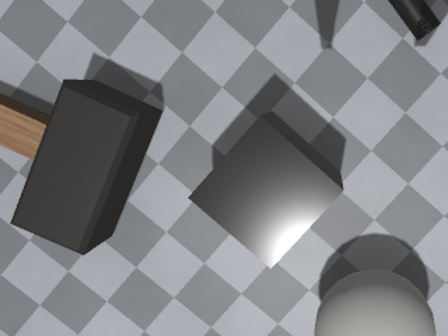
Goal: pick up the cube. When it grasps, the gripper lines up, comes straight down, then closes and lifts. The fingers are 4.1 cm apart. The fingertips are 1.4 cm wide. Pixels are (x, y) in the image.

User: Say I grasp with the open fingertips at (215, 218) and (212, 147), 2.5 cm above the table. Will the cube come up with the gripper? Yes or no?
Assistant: No
